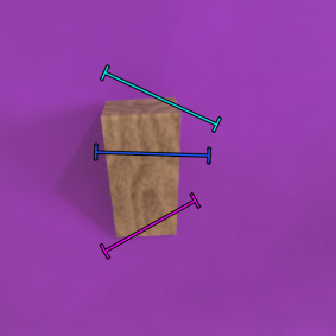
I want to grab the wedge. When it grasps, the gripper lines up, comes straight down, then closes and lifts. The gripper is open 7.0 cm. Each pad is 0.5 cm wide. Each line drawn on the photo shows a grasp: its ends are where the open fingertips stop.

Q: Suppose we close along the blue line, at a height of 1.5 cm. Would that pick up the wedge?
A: Yes
